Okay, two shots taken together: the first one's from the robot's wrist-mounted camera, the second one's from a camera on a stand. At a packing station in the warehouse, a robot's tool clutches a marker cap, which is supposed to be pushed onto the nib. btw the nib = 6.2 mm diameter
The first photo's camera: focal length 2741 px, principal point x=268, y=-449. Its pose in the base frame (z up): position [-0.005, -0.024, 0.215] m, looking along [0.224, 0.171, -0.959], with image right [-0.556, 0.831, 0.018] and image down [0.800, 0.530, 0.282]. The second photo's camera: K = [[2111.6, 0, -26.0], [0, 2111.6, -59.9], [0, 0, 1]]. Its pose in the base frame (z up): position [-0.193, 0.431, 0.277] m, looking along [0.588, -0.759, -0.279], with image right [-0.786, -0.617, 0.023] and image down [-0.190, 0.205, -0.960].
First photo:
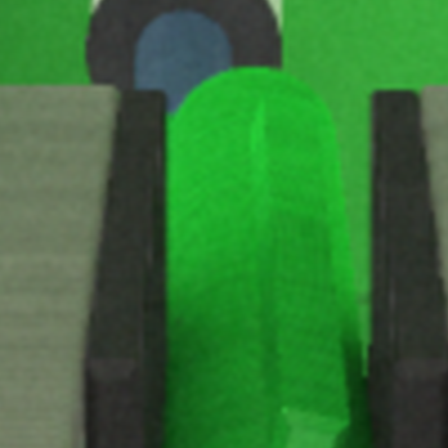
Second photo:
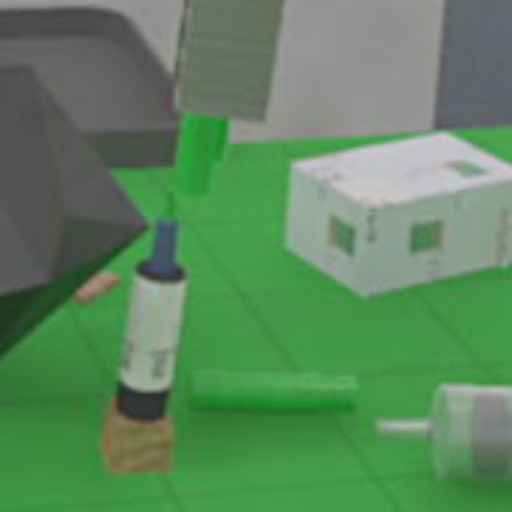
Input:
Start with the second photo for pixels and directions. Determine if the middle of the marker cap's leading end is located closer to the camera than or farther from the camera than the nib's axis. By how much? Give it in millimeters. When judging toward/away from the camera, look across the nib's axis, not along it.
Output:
closer, 4.3 mm
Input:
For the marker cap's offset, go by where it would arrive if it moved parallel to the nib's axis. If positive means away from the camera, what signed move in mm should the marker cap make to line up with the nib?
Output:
+4.3 mm
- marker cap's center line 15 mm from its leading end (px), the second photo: x=199, y=132
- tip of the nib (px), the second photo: x=172, y=187
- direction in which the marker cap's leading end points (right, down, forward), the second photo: [-0.11, 0.95, 0.29]
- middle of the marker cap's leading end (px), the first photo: x=252, y=144
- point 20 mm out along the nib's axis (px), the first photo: x=158, y=369
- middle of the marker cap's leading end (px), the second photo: x=191, y=189
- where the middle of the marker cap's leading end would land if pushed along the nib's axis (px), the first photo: x=253, y=129
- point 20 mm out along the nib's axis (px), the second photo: x=183, y=111
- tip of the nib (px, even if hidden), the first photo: x=172, y=198
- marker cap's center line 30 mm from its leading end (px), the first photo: x=266, y=414
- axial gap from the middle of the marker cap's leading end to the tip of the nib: 2.0 mm
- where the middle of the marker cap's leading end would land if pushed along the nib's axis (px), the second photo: x=190, y=197
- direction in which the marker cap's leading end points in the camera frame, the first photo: [-0.03, -0.20, 0.98]
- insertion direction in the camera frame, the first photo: [0.00, -0.20, 0.98]
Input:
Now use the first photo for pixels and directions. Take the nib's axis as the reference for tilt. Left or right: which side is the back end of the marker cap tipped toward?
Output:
Right
